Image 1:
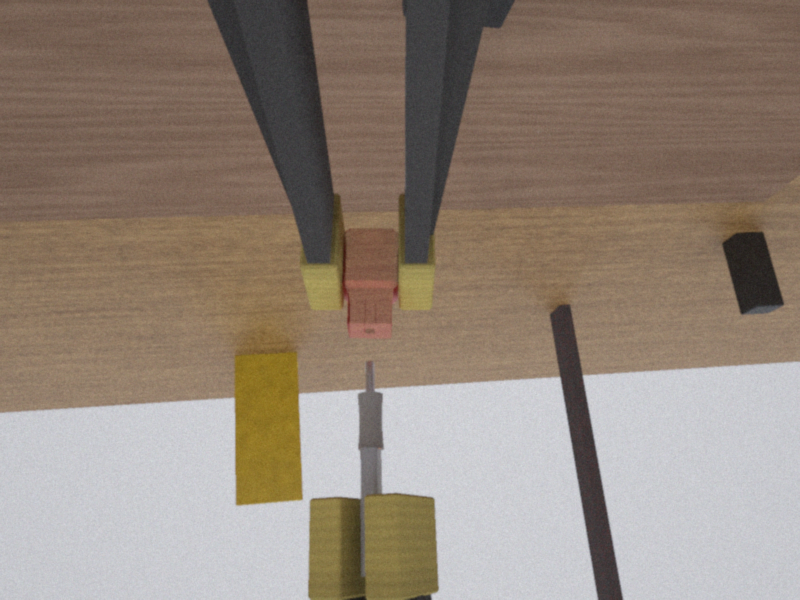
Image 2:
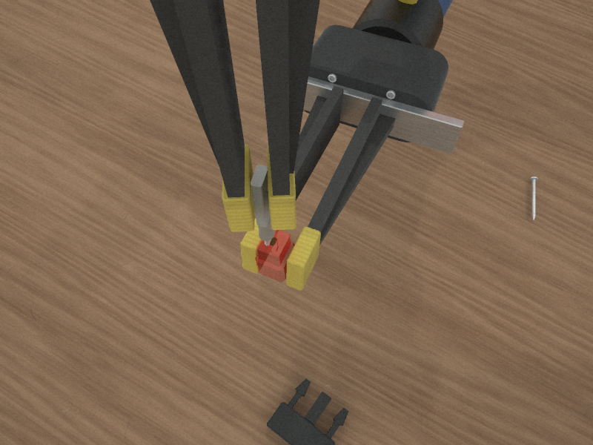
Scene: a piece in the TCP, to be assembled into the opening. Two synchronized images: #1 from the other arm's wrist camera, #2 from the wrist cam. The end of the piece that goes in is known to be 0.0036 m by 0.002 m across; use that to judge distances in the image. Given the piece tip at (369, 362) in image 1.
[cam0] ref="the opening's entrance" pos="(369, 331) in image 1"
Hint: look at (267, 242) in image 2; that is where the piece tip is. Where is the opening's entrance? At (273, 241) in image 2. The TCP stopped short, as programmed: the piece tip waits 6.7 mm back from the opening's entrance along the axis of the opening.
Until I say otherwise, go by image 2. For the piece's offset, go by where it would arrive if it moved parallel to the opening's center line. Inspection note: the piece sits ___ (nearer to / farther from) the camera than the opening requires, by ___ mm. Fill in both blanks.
Nearer to, 3 mm

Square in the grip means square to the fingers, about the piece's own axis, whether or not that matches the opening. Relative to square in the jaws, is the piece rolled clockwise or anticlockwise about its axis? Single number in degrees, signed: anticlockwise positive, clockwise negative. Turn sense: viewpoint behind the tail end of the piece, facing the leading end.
-18

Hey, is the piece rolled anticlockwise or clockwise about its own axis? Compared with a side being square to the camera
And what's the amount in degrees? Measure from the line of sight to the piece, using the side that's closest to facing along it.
Can't tell exactly from this view: somewhere between 33° clockwise and 3° clockwise. I'd look again from closer, or from another side.

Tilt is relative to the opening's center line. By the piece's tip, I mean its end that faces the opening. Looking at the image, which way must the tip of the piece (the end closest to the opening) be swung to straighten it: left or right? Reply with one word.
right

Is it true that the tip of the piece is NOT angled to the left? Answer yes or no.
no

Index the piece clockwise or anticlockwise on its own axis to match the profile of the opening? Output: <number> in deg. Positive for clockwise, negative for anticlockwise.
10

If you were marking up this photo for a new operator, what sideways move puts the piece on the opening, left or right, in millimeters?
Right, 2 mm
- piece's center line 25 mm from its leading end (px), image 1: (371, 469)
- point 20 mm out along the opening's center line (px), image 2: (269, 217)
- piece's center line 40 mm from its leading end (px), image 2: (260, 188)
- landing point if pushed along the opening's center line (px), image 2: (269, 249)
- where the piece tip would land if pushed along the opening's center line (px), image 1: (370, 335)

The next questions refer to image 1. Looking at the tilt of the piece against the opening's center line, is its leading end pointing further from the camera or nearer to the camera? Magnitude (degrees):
0°

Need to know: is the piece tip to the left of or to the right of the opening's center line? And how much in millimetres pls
0 mm
